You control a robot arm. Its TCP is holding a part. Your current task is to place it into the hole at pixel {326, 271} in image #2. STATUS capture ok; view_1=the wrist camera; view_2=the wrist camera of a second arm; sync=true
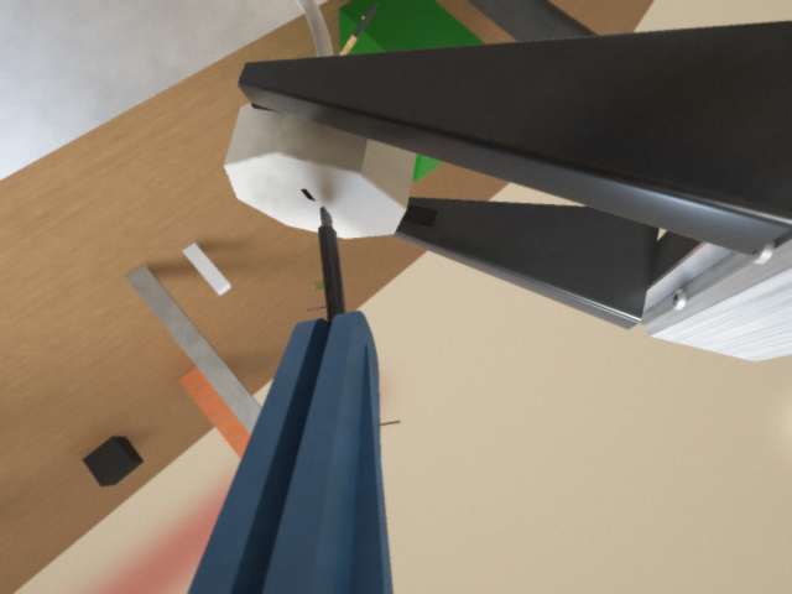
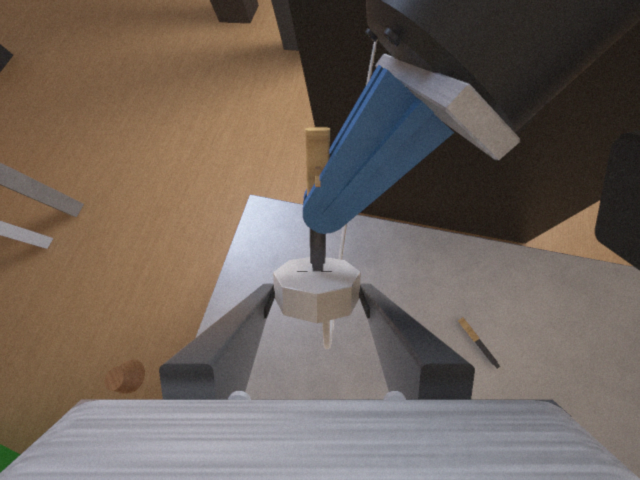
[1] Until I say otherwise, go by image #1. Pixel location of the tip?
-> (325, 211)
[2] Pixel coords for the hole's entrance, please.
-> (307, 194)
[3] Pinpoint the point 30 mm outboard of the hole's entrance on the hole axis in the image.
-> (279, 313)
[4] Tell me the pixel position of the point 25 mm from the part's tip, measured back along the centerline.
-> (336, 306)
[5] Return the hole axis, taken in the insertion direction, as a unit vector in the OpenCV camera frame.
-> [0.17, -0.96, 0.22]
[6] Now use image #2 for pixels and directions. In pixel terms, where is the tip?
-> (317, 270)
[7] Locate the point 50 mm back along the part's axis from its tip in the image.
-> (317, 181)
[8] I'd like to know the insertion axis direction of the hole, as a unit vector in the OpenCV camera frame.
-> [0.00, 0.94, 0.33]
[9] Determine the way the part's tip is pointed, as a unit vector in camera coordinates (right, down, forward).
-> [0.00, 0.79, 0.61]
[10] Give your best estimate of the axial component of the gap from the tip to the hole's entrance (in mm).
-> 2 mm
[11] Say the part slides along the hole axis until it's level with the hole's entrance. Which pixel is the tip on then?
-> (317, 274)
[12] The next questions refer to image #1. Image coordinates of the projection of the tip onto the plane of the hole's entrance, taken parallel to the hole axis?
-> (326, 204)
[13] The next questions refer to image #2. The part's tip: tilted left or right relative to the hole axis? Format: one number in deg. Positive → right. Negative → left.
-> 0
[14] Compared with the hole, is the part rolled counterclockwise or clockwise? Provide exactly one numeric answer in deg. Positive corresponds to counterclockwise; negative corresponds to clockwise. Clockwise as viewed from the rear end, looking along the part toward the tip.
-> 0
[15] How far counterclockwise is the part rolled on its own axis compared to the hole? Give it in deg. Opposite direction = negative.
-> 0
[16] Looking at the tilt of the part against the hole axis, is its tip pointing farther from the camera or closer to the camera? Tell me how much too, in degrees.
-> Farther, 19°
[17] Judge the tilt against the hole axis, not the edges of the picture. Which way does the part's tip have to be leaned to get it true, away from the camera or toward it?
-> Toward
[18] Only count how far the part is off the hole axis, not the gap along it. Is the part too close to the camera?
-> Yes.
